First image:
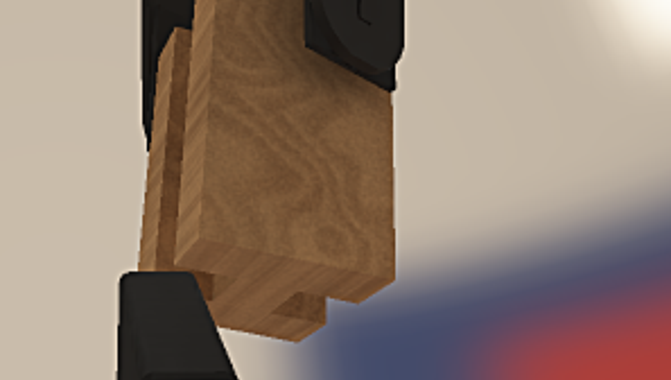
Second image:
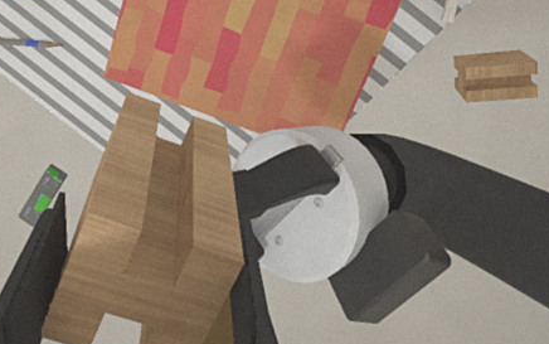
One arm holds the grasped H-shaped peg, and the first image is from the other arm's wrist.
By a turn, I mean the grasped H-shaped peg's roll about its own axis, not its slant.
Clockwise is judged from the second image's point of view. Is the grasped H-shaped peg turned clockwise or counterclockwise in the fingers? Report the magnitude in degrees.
Clockwise, 19 deg
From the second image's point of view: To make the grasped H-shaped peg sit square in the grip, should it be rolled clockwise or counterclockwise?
Counterclockwise
